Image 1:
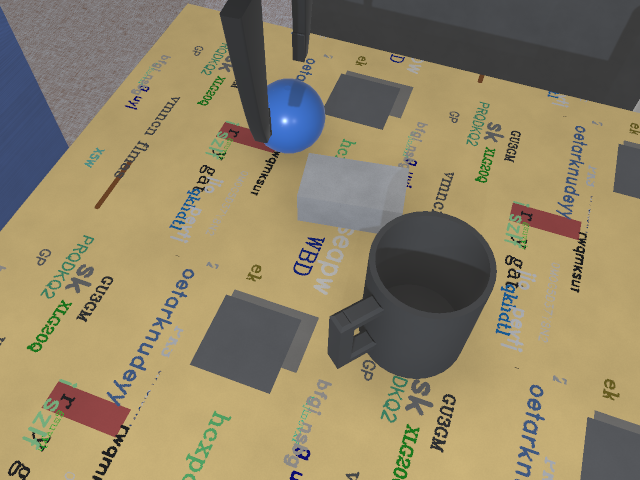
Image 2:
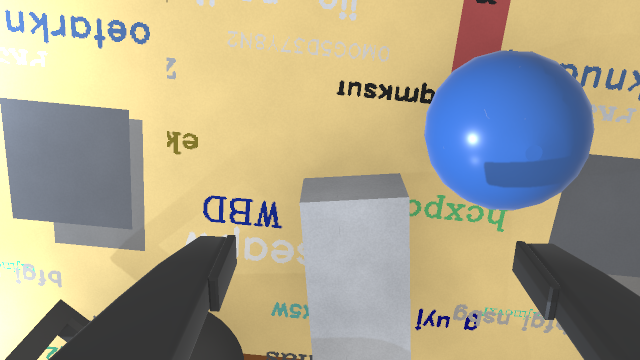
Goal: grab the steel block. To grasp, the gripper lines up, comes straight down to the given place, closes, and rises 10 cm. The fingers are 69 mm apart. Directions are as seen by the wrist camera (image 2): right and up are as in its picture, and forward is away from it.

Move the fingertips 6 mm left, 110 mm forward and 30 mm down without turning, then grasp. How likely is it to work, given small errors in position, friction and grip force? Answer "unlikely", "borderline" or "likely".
likely

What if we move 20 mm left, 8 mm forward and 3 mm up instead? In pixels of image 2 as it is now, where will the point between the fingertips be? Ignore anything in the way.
[295, 238]

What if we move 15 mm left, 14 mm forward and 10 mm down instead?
[315, 281]

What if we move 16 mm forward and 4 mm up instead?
[368, 228]

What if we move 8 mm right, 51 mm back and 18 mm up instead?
[464, 177]

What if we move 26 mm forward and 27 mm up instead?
[365, 150]
